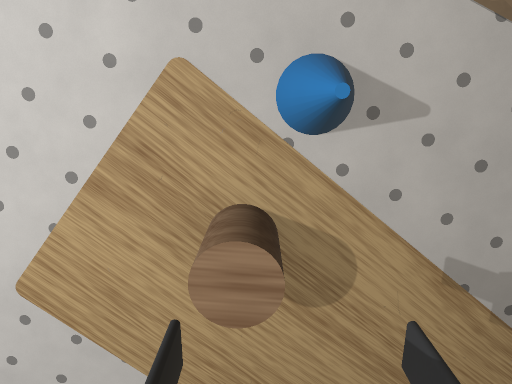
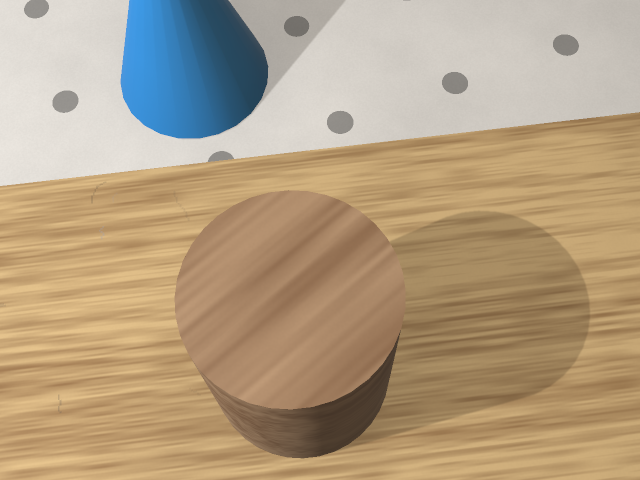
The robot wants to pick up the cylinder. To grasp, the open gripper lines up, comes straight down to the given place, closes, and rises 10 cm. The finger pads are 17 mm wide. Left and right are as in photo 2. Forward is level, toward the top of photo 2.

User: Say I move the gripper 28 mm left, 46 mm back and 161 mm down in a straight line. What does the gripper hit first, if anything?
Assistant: The cylinder
